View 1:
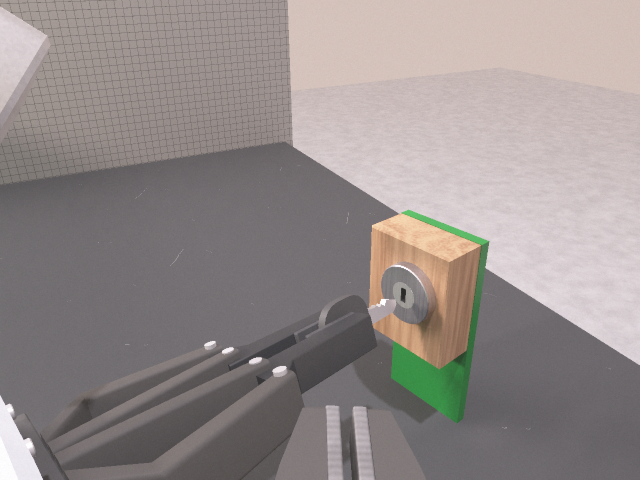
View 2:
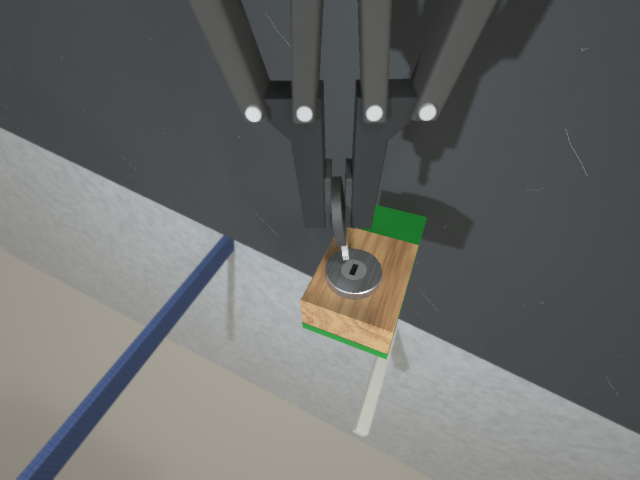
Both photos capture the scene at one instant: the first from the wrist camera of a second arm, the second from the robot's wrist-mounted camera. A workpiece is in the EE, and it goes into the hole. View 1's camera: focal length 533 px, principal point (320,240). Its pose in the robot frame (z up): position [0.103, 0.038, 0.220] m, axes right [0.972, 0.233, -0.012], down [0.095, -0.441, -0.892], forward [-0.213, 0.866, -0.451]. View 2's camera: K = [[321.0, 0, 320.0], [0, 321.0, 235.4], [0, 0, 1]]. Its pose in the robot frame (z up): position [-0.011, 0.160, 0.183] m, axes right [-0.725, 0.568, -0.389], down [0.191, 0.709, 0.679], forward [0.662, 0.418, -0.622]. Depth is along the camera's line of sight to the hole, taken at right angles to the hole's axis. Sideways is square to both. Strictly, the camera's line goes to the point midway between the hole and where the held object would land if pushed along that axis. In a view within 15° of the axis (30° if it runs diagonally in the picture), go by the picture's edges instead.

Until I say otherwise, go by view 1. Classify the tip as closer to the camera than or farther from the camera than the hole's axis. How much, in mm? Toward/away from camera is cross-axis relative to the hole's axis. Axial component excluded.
Closer, 4.5 mm
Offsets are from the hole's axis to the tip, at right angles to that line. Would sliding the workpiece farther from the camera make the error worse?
No
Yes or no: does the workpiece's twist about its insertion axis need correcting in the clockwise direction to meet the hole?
Yes
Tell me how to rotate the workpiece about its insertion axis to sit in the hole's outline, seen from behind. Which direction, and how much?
Clockwise, 20 degrees
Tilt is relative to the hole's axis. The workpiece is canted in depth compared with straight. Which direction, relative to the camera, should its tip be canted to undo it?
Toward the camera
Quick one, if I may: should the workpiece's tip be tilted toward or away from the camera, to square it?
Toward
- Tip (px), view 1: (393,301)
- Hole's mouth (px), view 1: (403,295)
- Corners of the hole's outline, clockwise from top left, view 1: (401,287), (406,289), (405,303), (400,300)
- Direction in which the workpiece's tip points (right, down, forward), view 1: [0.69, -0.27, 0.67]
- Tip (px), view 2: (346,258)
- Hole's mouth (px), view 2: (353,269)
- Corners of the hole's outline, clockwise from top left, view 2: (353,263), (358,265), (354,275), (348,274)
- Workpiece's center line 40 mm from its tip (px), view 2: (337,197)
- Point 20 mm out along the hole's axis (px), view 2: (355,243)
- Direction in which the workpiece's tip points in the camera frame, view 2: [0.15, 0.66, 0.74]
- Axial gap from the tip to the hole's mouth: 10.7 mm
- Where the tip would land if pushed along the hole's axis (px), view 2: (345,271)
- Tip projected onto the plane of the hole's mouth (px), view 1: (409,293)
